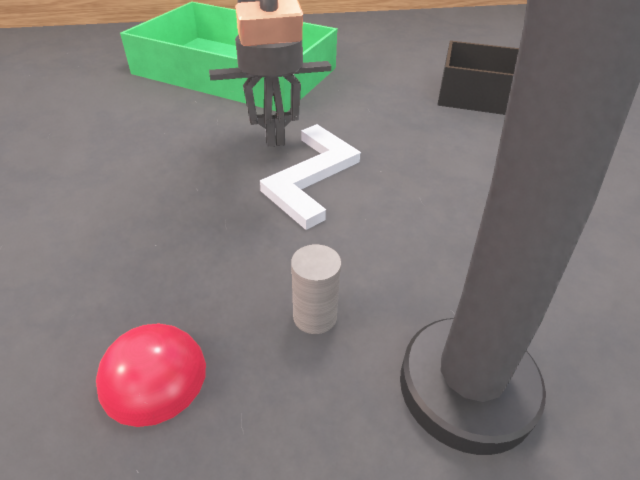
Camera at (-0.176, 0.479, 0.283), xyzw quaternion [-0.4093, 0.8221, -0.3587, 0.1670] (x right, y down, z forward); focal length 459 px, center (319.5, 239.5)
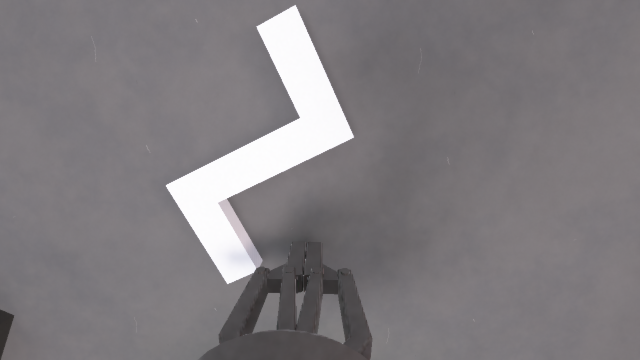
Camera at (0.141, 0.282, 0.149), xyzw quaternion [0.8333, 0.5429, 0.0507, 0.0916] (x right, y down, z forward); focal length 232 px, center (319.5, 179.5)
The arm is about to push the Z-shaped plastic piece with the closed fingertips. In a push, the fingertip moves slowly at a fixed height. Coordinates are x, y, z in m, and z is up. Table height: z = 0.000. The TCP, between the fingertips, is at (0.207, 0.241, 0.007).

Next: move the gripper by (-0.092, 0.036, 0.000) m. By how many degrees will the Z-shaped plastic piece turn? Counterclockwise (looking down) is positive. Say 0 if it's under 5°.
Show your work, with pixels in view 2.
The push goes from (307, 249) to (296, 92).
In view 2, it goes mostly up.
The center of mass is at (260, 160).
The push's line passes right of the center of mass.
Pushing up, right of the center of mass, turns it counterclockwise.
Answer: 23
